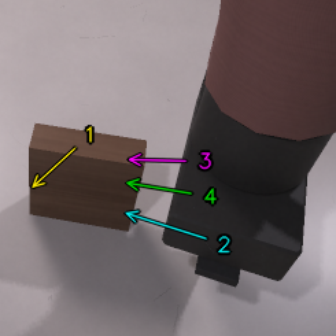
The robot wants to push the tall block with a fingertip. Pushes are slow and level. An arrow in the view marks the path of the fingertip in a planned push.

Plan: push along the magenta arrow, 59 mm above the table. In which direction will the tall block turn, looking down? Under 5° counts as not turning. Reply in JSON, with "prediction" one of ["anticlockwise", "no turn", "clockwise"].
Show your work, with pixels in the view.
The push goes from (185, 161) to (129, 159).
In the view, it goes mostly left.
The center of mass is at (84, 180). Projected to the push's height, it's at (86, 158).
The push's line passes through the center of mass.
Pushing left, through the center of mass, slides it with almost no turn.
Answer: {"prediction": "no turn"}
